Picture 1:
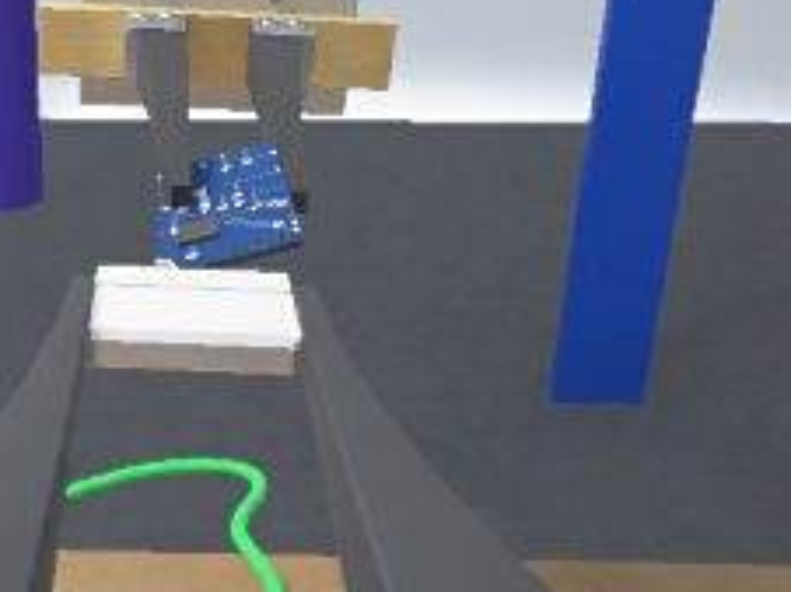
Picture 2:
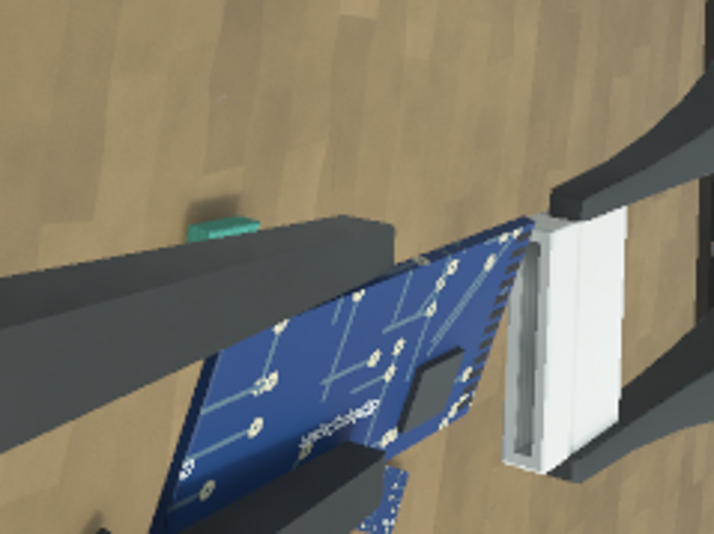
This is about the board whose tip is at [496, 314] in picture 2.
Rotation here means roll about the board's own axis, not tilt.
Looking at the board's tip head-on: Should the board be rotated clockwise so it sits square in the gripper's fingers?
Yes
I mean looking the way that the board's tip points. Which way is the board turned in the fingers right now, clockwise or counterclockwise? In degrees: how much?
18° clockwise
